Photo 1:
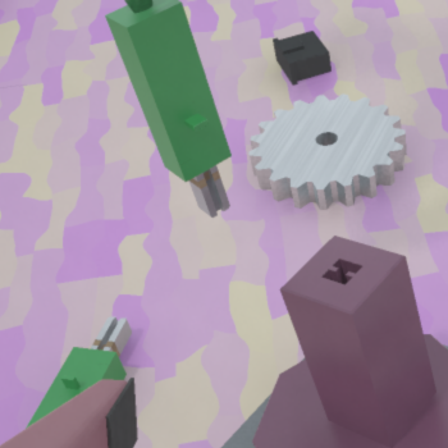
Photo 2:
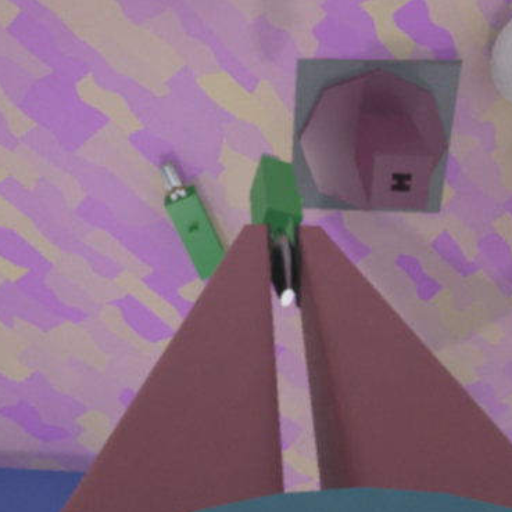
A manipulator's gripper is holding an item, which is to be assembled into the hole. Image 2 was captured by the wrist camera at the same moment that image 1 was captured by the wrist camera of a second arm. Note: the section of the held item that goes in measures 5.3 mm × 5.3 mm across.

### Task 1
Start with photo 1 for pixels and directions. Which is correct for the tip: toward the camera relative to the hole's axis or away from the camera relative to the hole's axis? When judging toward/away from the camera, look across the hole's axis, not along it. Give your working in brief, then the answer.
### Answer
Photo 1: tip at (215, 209), hole at (342, 271)
Photo 2: tip at (268, 161), hole at (401, 182)
Let g be the gap along the axis, d the offset away from photo 1's camera, and s the offset to the right in photo 1
s ≈ -20.9 mm
In photo 1 it looks 21.7 mm out along the axis: 0.79 g + 0.62 d + 0.05 s = 21.7
In photo 2 it looks -21.9 mm out along the axis: 0.43 g - 0.82 d - 0.38 s = -21.9
Solving: g = 0.2 mm, d = 36.5 mm
Answer: away
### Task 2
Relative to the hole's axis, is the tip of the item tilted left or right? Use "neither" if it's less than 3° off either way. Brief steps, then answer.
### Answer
Tip at (215, 209)
30 mm back along its center line: (173, 93)
If it were straight, that would be at (167, 92)
The difference has a component of 5.2 px right
At about 4.93 px/mm, that's 5.2 / 4.93 = 1.1 mm
Its back end leans asin(1.1 / 30) = 2° that way, so its tip points left
Answer: neither
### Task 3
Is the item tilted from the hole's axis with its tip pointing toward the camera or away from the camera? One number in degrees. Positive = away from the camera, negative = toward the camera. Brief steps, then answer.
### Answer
Tip at (215, 209)
30 mm back along its center line: (173, 93)
If it were straight, that would be at (167, 92)
The difference has a component of 2.7 px toward the camera
At about 2.08 px/mm, that's 2.7 / 2.08 = 1.3 mm
Its back end leans asin(1.3 / 30) = 2° that way, so its tip points away from the camera
Answer: 2
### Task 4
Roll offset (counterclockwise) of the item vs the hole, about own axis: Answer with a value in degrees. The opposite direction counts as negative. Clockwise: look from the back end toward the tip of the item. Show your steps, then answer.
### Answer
Across its tip, its midline runs from (207, 214) to (223, 204)
Matched to the hole, that would run from (209, 215) to (222, 204)
So it's rolled about 14° clockwise
Answer: -14
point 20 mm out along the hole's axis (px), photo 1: (317, 188)
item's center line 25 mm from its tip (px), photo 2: (272, 194)
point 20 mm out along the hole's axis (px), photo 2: (413, 210)
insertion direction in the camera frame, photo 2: [-0.01, -0.38, 0.92]
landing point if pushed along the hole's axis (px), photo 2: (268, 160)
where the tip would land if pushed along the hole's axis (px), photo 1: (216, 210)
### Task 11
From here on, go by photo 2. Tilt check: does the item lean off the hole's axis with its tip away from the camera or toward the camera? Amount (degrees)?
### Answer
toward, 1°
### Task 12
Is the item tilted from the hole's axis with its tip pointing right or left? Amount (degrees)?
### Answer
left, 3°
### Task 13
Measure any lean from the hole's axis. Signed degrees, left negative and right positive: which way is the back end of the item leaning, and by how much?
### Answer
+3°
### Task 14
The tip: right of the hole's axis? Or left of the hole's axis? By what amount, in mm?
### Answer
left, 38.5 mm
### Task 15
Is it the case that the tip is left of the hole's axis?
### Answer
yes
